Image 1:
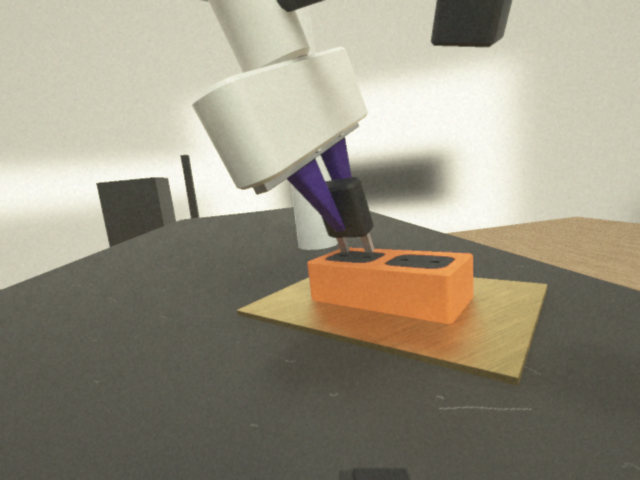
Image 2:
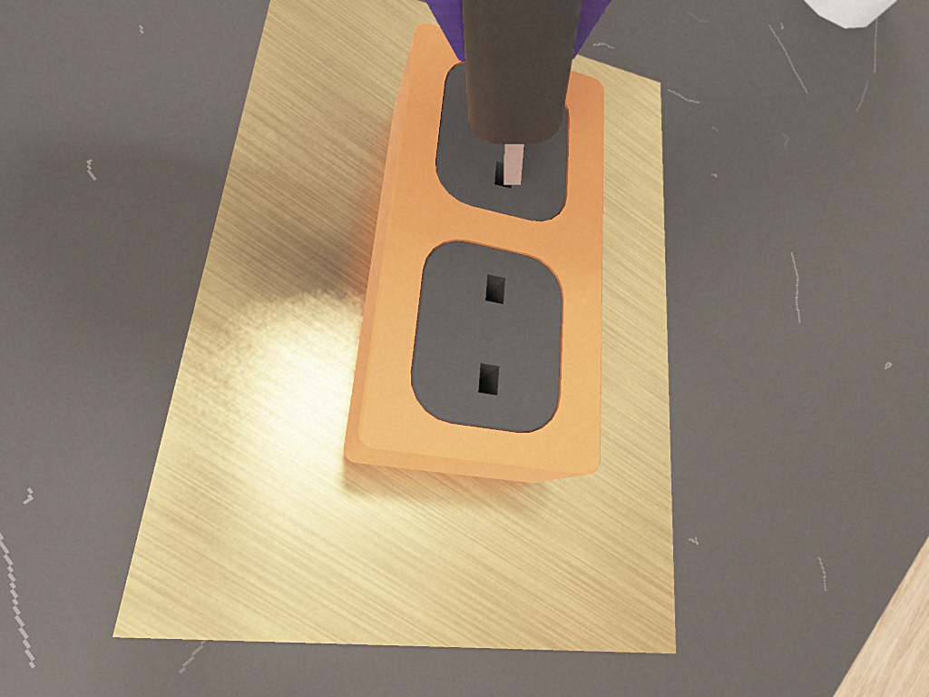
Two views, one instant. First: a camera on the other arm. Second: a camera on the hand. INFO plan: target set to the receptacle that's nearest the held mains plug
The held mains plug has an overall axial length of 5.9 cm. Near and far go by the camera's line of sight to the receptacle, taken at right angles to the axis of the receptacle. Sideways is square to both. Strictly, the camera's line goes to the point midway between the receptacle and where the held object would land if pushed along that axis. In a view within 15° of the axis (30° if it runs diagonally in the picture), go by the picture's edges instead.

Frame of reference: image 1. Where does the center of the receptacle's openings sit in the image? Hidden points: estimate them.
[354, 256]
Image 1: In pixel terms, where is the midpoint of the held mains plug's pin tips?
[357, 251]
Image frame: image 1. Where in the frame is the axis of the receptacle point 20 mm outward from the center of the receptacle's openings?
[352, 231]
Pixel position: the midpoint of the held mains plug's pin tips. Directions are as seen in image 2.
[511, 137]
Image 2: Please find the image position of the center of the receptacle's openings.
[506, 138]
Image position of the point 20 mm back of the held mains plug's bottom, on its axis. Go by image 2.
[514, 74]
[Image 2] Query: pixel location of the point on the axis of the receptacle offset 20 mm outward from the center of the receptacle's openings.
[538, 84]
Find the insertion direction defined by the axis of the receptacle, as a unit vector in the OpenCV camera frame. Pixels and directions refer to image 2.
[-0.31, 0.27, 0.91]
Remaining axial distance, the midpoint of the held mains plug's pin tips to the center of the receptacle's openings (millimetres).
4.2 mm
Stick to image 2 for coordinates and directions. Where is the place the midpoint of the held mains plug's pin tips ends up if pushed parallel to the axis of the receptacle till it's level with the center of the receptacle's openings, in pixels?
[505, 147]
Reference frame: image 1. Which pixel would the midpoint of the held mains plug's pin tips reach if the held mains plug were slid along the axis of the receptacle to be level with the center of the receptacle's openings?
[357, 256]
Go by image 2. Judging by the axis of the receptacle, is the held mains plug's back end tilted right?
no
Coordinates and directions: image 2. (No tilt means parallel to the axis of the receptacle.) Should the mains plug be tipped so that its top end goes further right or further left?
right
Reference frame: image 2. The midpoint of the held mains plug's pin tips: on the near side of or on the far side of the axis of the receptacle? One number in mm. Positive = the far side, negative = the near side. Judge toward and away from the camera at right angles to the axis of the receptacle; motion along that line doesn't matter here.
-2.6
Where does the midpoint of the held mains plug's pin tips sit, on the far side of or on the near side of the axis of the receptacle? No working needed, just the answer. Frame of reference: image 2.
near side
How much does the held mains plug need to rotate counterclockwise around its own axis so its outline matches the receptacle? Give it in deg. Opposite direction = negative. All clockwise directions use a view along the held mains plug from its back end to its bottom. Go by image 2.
-3.6
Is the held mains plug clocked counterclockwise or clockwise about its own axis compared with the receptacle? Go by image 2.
counterclockwise
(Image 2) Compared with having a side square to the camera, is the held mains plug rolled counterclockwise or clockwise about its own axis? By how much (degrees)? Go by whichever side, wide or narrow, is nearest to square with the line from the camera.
2.9° counterclockwise
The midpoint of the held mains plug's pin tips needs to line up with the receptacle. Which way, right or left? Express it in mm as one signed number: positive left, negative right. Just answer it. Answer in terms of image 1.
2.4
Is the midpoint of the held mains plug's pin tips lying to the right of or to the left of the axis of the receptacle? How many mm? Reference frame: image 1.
2.4 mm right
